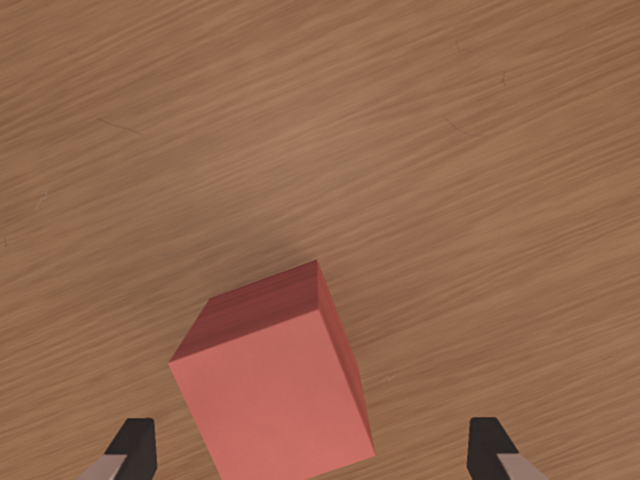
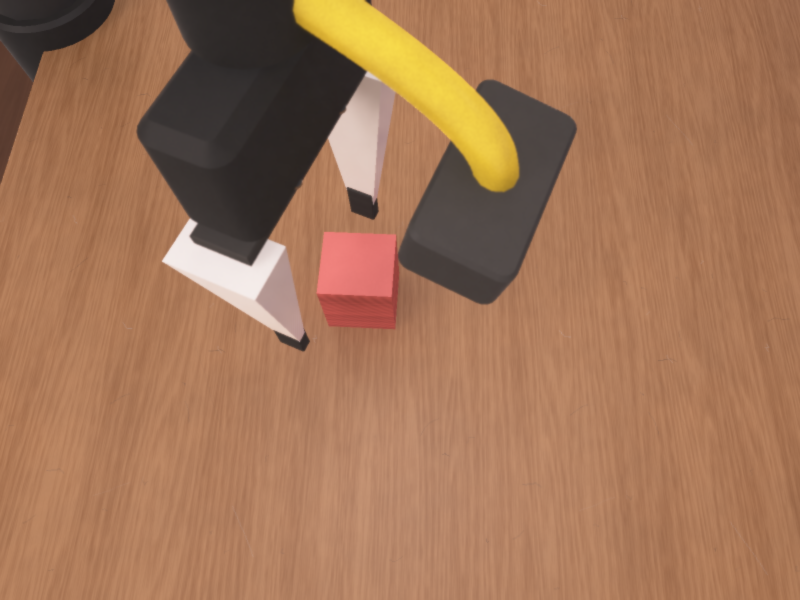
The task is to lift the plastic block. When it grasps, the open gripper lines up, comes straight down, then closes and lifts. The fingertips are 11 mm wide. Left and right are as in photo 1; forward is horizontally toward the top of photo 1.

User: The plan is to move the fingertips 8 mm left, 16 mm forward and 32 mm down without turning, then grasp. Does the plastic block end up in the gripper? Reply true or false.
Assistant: true
